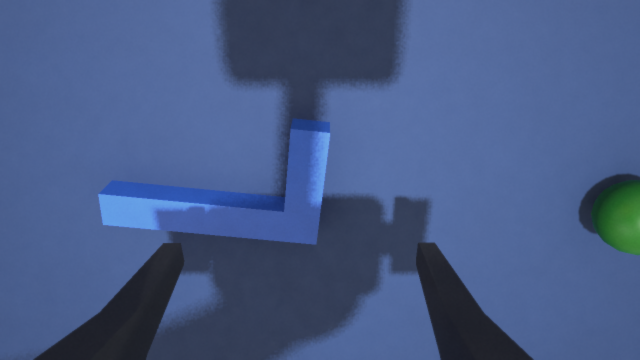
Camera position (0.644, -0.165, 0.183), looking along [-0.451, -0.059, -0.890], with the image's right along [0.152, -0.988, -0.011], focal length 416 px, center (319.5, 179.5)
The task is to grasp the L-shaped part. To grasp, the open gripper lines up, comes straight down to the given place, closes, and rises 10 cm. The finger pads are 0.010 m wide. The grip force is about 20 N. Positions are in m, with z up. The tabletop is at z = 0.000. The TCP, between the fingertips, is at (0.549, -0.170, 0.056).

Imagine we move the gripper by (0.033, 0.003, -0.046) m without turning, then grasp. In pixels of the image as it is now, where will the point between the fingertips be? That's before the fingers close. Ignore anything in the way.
(307, 126)

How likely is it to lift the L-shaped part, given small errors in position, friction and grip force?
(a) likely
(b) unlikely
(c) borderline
a
